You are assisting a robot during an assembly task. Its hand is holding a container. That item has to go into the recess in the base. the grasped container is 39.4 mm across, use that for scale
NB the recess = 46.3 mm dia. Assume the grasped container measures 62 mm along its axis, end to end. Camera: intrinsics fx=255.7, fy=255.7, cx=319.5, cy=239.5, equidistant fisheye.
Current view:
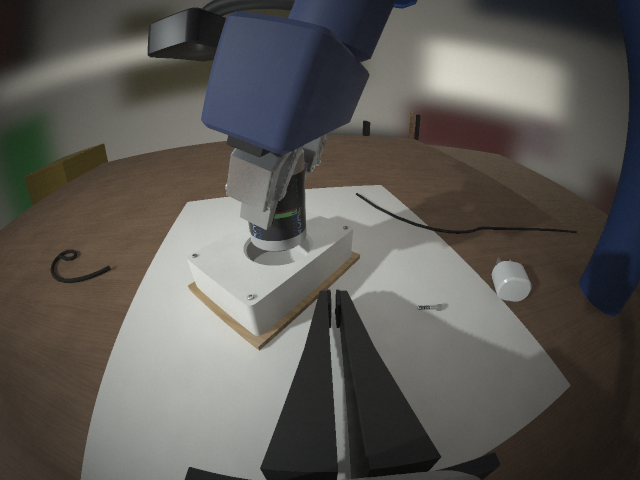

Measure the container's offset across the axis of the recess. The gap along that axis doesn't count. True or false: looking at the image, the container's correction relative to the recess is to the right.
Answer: False

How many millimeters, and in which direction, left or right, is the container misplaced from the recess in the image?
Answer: 1 mm, right

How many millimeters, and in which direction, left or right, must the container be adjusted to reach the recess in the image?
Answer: 1 mm, left
